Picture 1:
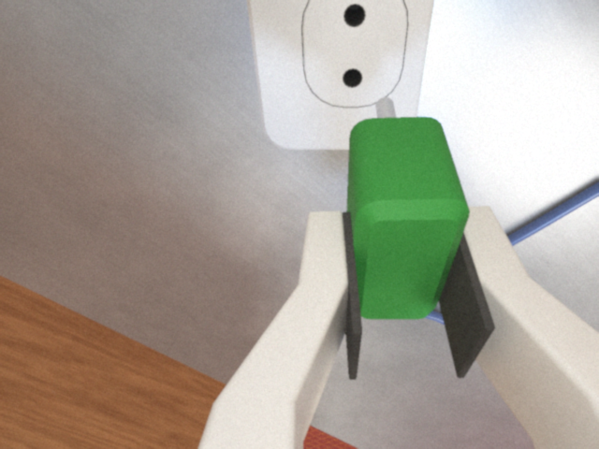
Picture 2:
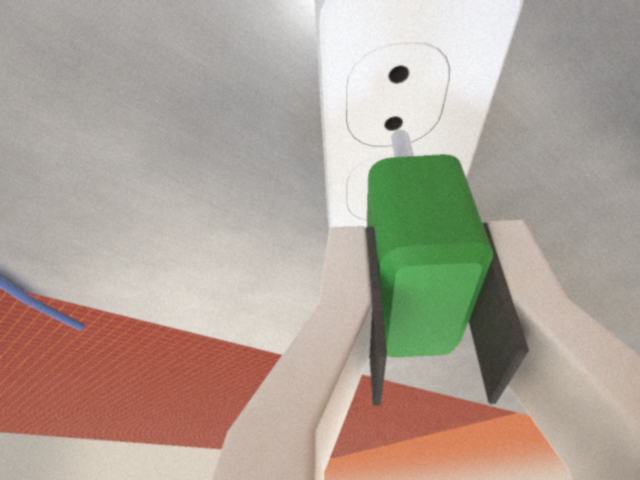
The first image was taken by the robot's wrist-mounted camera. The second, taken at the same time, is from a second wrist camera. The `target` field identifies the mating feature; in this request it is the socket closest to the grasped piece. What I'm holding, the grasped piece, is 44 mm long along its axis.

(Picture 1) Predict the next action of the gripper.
Tilt the grasped piece's rear end 7° nearer to the camera, pivoting on its tip. Shift the grasped piece 5.5 mm to the left and 10.2 mm nearer to the camera. Then push it straight in.
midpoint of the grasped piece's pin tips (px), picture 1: (380, 135)
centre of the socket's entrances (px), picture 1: (353, 48)
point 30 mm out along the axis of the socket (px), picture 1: (355, 90)
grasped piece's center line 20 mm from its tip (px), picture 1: (389, 189)
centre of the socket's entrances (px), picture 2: (396, 100)
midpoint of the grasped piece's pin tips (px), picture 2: (396, 166)
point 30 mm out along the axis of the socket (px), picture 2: (413, 169)
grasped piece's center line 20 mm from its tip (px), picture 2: (408, 224)
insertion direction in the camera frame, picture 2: [-0.07, -0.82, 0.56]
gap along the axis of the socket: 37.0 mm
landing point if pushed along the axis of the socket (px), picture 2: (376, 77)
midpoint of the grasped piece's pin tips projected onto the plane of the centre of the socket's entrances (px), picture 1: (373, 77)

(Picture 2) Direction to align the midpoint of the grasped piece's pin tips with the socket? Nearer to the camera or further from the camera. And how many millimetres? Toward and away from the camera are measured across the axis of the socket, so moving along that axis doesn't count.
10.8 mm further

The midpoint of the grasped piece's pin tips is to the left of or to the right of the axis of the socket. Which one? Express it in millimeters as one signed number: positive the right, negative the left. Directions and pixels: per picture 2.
-4.2

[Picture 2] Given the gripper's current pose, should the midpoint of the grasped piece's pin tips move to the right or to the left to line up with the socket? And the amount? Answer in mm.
4.2 mm right
